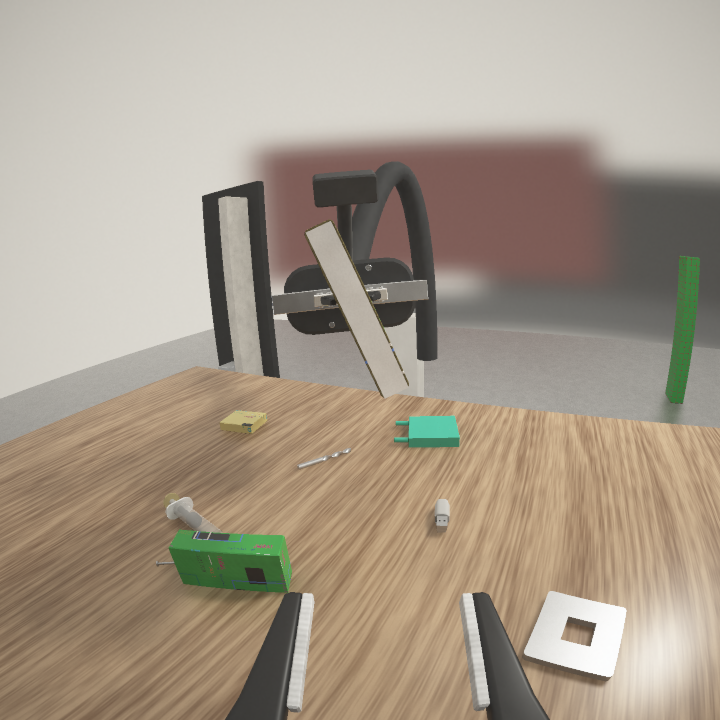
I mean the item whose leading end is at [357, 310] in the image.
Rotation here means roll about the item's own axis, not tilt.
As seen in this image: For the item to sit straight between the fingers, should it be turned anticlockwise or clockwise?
clockwise

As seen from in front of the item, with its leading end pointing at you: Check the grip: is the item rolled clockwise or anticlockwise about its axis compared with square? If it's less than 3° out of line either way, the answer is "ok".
anticlockwise
